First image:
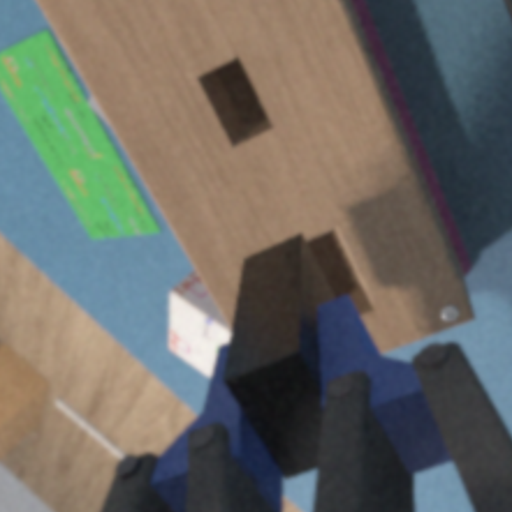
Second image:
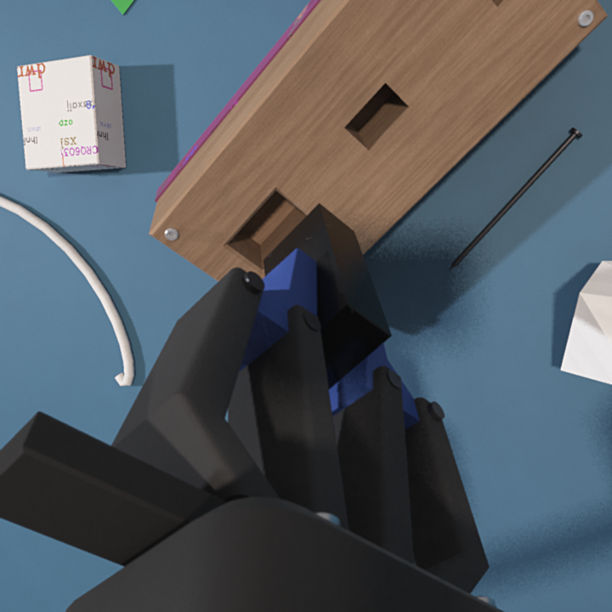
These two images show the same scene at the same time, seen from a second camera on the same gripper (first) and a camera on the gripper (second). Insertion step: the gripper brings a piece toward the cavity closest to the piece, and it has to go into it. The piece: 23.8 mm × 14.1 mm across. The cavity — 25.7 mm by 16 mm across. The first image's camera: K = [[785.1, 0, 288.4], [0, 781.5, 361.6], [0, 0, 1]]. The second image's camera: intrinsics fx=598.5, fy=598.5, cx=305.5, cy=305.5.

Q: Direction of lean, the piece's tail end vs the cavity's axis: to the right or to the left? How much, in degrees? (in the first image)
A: Right, 3°
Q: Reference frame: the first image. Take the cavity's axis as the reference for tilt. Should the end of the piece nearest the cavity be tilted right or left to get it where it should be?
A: right
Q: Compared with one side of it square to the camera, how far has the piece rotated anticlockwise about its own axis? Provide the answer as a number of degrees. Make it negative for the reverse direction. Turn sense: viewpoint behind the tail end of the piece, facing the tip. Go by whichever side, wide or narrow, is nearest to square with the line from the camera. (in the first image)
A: 28
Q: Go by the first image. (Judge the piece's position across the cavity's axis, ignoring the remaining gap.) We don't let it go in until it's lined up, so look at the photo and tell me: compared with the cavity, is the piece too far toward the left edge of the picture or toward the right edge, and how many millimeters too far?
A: Toward the left edge, 7 mm
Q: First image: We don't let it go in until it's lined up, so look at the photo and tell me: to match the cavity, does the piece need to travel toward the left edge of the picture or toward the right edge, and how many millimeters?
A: Toward the right edge, 7 mm
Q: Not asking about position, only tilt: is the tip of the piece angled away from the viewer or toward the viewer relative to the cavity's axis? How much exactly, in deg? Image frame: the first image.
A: Toward, 1°
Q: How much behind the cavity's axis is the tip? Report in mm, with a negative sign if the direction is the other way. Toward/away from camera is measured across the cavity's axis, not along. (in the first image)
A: -13
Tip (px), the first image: [296, 289]
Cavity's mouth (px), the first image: [327, 283]
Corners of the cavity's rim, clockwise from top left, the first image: [278, 254], [334, 230], [374, 312], [320, 333]
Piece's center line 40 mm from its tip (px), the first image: [293, 390]
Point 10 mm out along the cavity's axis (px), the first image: [326, 300]
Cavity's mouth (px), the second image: [269, 233]
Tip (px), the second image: [308, 245]
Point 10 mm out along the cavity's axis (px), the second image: [270, 246]
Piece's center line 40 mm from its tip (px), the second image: [327, 330]
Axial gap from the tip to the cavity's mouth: 31 mm
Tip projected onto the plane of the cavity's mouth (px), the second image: [298, 203]
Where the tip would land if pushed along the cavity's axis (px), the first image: [304, 236]
